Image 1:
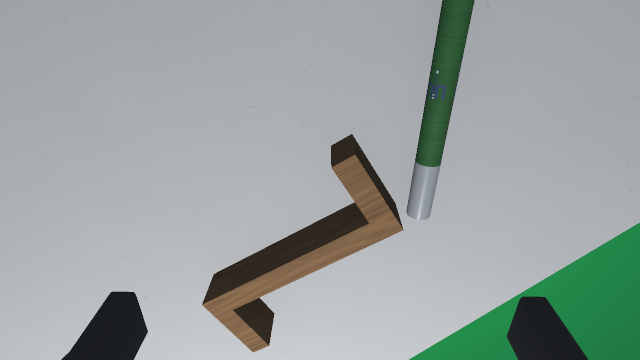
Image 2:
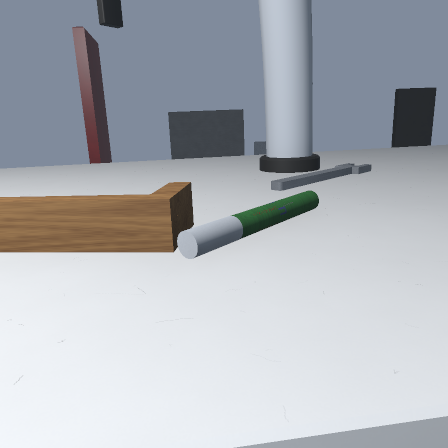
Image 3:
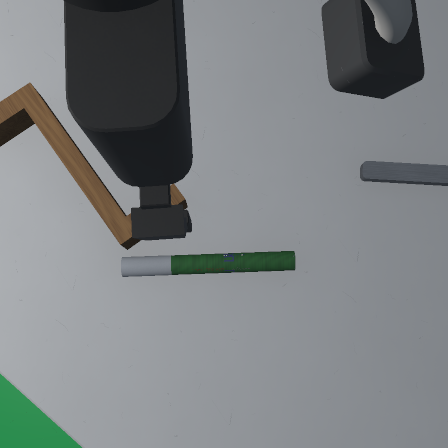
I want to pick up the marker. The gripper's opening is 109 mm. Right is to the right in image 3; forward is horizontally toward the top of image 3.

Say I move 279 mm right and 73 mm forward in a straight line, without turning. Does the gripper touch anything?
No.
